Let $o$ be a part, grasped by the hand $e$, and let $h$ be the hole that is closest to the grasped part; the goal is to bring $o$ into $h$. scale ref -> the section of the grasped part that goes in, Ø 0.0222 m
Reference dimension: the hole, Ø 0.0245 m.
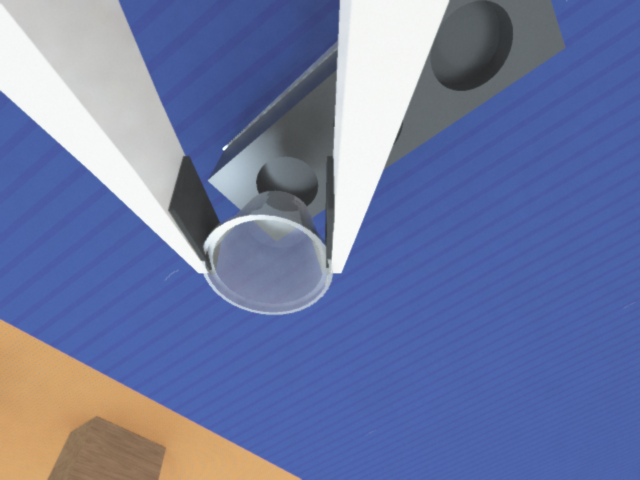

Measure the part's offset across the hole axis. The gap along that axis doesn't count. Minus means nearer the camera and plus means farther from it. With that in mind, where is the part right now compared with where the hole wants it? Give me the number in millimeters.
-2.7 mm

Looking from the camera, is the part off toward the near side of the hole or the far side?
Near side

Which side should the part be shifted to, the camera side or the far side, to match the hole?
The far side, 2.7 mm.

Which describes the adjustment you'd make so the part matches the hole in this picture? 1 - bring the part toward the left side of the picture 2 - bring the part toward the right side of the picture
2

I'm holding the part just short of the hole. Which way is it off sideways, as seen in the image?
Left.
